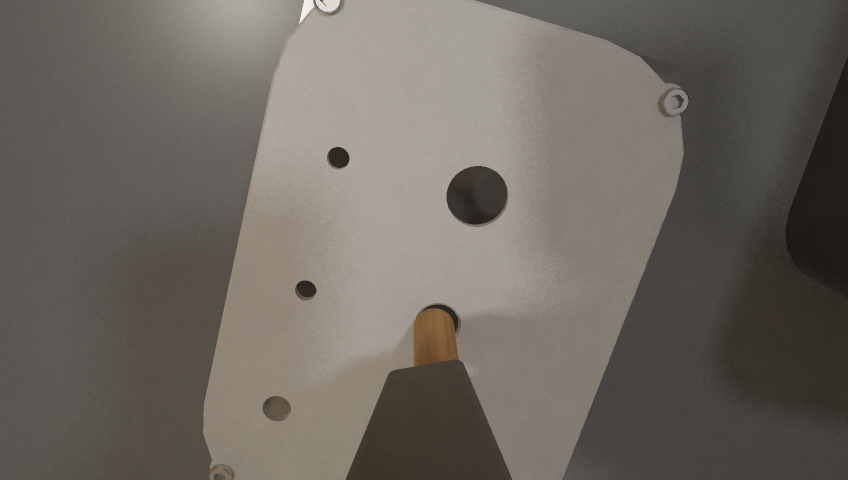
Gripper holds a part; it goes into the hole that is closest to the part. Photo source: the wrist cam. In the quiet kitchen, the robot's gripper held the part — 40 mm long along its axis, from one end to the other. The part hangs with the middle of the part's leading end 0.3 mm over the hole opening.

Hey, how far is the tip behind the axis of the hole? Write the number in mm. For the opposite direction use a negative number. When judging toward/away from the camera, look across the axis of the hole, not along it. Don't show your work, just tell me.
0.2
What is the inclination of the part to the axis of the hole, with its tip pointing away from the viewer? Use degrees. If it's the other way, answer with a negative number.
-1.9
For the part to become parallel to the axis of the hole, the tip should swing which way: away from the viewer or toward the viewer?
away
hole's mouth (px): (437, 324)
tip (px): (433, 326)
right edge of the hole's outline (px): (458, 323)
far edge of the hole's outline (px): (439, 344)
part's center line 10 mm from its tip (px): (435, 356)
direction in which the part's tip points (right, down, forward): [-0.02, -0.30, 0.95]
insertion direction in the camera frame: [0.00, -0.27, 0.96]
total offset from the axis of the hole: 0.7 mm
